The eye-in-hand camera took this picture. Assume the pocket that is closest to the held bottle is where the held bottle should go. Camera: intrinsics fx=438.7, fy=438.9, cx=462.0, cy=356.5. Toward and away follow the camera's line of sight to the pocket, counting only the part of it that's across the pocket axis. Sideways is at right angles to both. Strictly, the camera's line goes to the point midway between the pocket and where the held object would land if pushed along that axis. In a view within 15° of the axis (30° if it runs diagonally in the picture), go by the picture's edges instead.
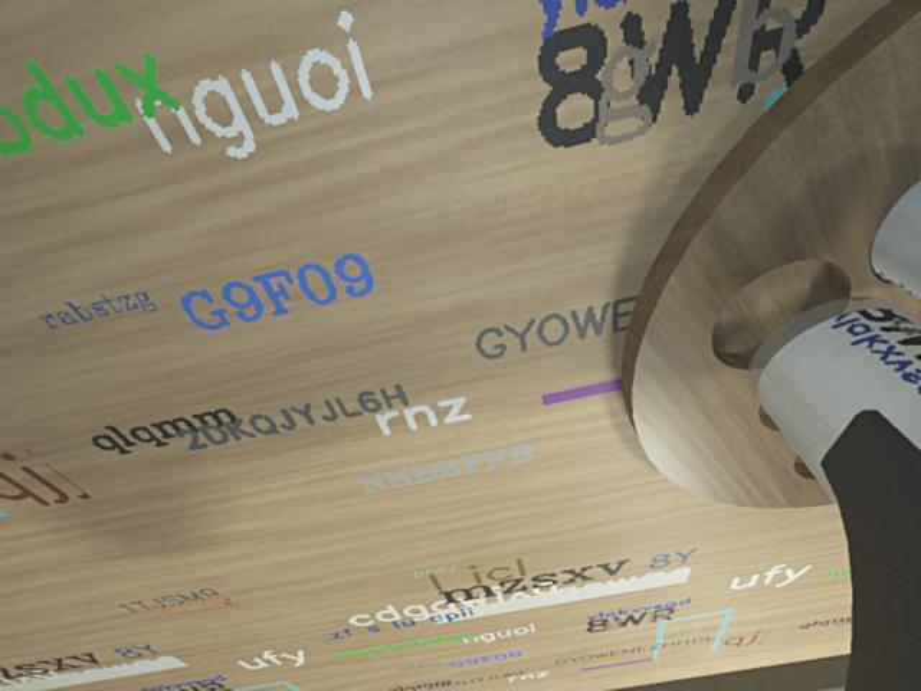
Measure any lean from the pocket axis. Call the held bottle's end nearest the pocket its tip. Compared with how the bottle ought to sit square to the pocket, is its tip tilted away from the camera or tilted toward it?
Away from the camera
